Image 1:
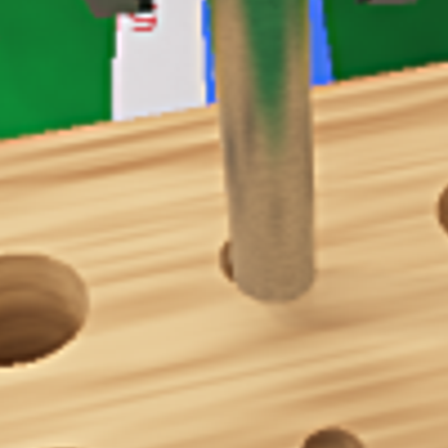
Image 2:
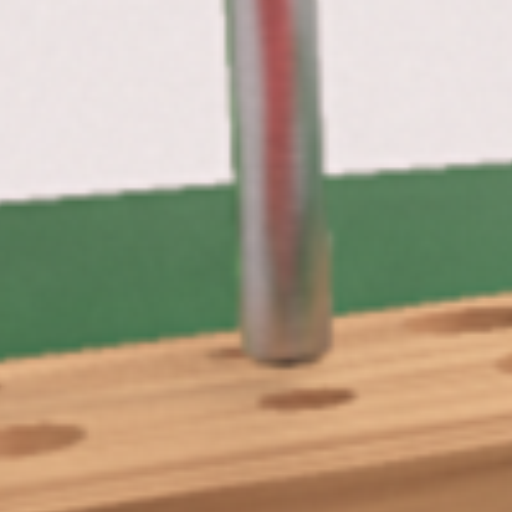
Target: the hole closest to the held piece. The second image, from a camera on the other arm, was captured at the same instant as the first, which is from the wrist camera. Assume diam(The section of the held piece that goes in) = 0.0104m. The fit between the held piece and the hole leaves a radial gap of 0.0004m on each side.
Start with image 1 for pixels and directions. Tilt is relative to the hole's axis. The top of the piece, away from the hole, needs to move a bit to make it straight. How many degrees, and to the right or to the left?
2° to the right
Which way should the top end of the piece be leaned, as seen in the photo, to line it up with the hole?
Right
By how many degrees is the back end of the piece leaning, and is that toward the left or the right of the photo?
2°, toward the left.
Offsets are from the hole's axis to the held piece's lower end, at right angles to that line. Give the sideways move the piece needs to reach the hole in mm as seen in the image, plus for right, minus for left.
-1.7 mm
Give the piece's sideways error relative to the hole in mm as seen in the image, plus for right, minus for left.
+1.7 mm
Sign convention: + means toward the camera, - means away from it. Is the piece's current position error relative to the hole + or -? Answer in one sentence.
The error is +.
